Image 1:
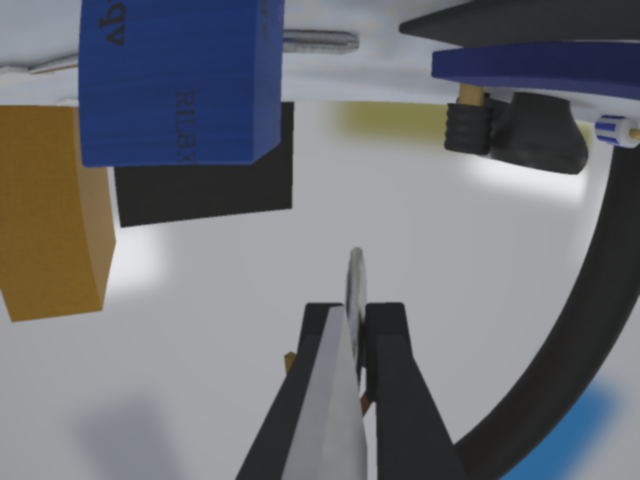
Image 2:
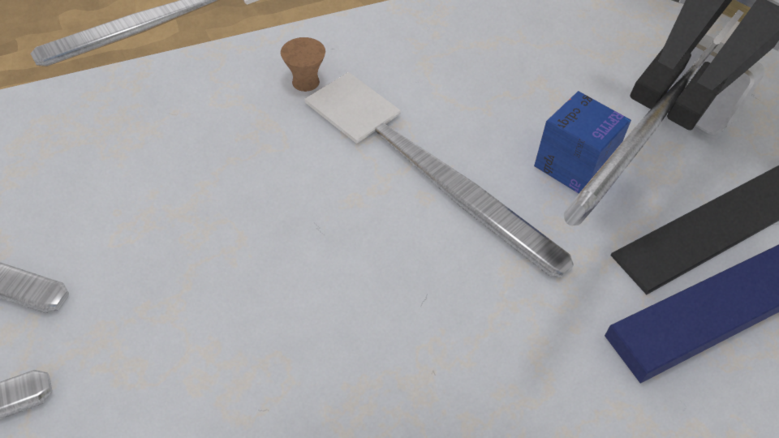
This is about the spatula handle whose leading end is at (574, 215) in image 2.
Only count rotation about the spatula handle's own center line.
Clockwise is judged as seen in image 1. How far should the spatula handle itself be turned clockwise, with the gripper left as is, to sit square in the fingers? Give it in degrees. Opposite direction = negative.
8
